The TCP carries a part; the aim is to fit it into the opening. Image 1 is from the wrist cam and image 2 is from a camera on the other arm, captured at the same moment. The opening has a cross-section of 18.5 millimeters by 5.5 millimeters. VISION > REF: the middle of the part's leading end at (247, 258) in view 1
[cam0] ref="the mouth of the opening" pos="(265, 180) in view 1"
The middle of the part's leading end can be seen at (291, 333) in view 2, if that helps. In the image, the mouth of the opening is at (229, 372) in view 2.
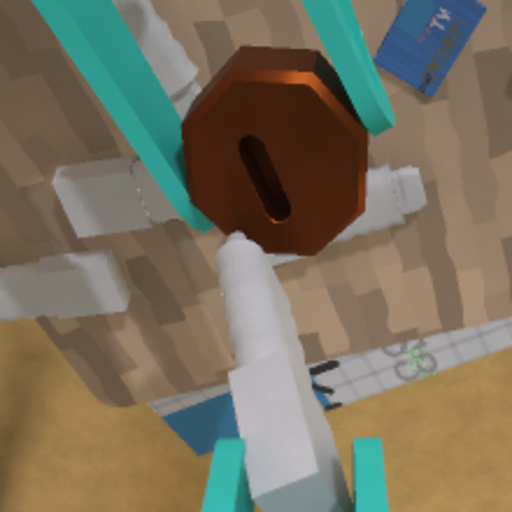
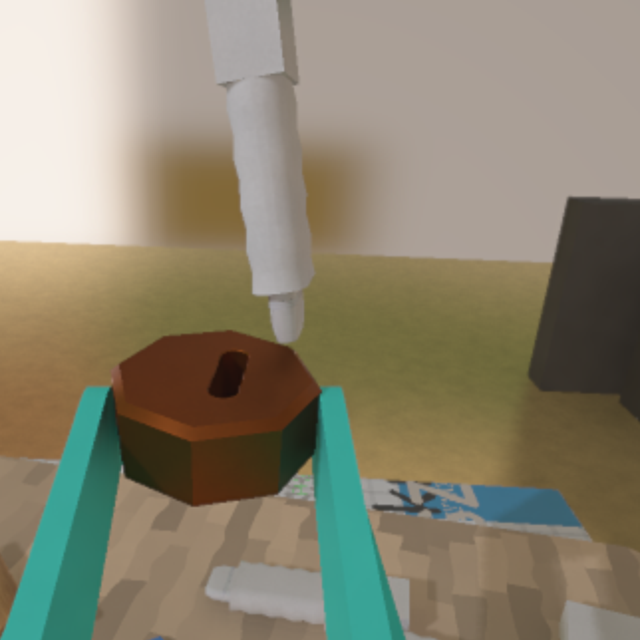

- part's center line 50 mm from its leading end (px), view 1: (286, 417)
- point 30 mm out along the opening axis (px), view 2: (230, 212)
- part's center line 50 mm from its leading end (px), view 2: (257, 55)
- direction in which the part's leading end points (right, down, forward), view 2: [0.14, 0.92, 0.36]
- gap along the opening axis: 3 mm
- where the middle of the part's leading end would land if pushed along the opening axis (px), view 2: (290, 344)
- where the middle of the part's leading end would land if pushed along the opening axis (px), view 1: (249, 253)
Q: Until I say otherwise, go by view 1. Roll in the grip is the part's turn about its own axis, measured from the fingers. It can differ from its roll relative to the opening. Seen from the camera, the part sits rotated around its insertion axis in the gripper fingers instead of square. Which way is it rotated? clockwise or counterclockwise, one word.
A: counterclockwise
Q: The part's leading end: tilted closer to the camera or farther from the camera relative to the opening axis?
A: closer
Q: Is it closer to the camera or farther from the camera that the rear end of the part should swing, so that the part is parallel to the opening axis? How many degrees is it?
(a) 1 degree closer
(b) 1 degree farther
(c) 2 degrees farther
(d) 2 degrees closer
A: d
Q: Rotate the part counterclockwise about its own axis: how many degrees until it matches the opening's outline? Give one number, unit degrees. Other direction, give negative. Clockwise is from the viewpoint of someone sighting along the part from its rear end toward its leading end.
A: 1
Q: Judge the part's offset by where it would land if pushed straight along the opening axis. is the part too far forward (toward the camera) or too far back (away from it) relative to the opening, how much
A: too far back, 17 mm
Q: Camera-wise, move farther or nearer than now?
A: Nearer
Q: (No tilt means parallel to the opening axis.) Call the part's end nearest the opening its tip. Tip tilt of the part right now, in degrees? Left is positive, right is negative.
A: +16°
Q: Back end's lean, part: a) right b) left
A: a
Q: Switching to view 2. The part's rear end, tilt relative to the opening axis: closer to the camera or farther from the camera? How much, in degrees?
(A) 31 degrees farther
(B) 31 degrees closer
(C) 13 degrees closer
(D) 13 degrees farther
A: D
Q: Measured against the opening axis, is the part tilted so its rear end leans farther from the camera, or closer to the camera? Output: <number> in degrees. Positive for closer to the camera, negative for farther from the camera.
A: -13
